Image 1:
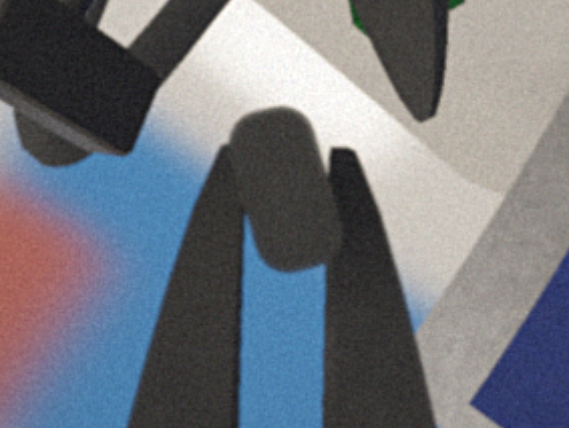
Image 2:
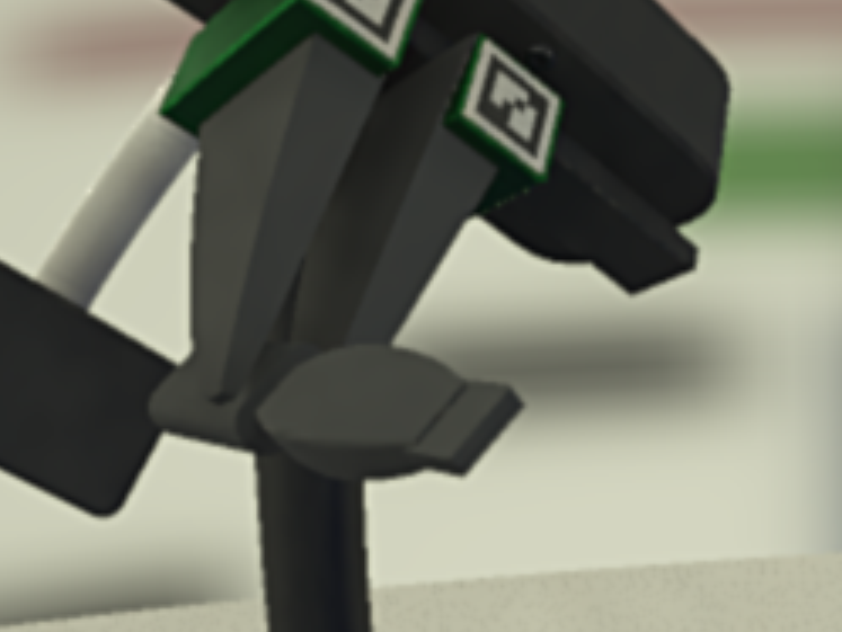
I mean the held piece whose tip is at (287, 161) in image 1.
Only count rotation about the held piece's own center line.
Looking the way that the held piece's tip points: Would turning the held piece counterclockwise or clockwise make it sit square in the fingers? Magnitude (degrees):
clockwise, 17°
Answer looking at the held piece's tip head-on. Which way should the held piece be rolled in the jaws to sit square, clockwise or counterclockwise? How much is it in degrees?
counterclockwise, 17°
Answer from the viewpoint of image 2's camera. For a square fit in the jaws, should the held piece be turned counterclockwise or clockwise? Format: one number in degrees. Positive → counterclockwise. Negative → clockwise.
17
